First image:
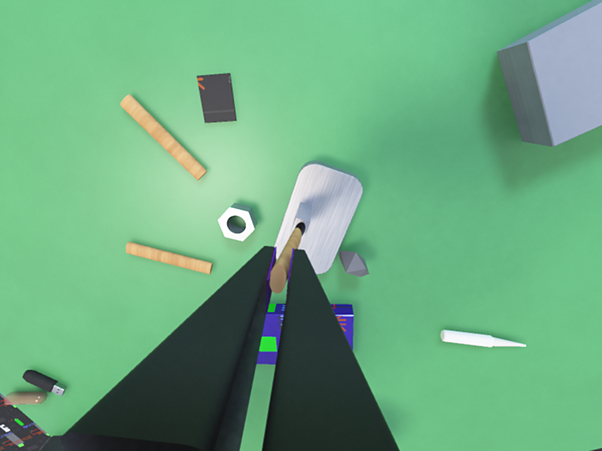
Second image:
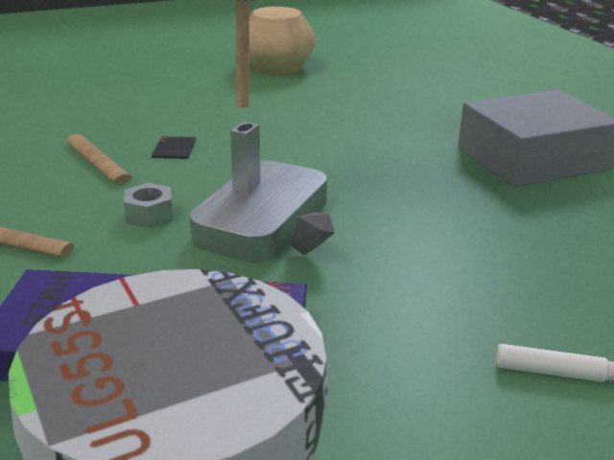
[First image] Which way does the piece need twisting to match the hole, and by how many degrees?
Clockwise, 14°

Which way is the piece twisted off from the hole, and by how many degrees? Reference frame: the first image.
Counterclockwise, 14°

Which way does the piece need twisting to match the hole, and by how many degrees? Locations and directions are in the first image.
Clockwise, 14°

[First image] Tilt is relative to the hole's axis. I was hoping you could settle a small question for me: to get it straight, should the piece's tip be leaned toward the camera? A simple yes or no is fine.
Yes

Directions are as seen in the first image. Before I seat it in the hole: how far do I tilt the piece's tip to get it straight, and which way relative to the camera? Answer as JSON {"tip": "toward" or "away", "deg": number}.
{"tip": "toward", "deg": 11}

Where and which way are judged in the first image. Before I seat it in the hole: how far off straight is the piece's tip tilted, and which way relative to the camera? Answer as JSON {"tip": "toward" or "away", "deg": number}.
{"tip": "away", "deg": 11}

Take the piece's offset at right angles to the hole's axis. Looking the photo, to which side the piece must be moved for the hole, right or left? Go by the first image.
Right

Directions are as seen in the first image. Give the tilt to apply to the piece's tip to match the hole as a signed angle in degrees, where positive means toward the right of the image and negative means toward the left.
-3°

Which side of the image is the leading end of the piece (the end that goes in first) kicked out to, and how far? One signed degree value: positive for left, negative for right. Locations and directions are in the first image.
-3°
